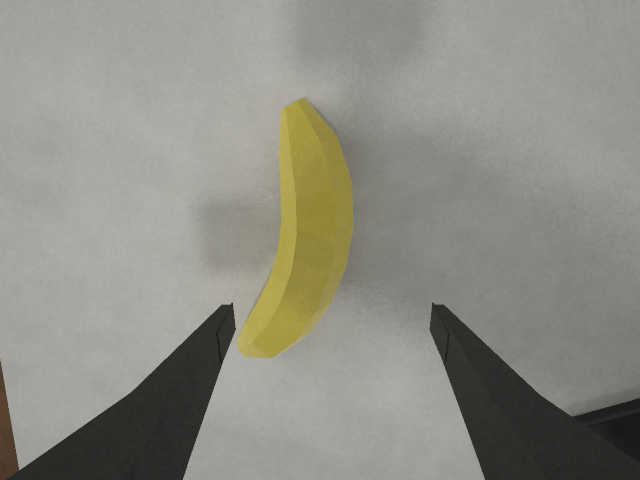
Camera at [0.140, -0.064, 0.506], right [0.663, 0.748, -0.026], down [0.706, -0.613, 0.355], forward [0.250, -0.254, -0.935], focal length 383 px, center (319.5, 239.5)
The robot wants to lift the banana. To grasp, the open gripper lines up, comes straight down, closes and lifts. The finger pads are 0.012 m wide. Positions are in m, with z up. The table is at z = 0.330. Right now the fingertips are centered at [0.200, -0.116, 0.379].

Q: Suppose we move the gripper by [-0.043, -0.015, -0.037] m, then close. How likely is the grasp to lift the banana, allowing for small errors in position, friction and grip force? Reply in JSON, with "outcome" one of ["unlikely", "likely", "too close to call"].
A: {"outcome": "unlikely"}

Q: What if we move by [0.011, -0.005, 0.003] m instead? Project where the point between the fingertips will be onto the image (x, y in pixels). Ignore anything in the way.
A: [341, 347]
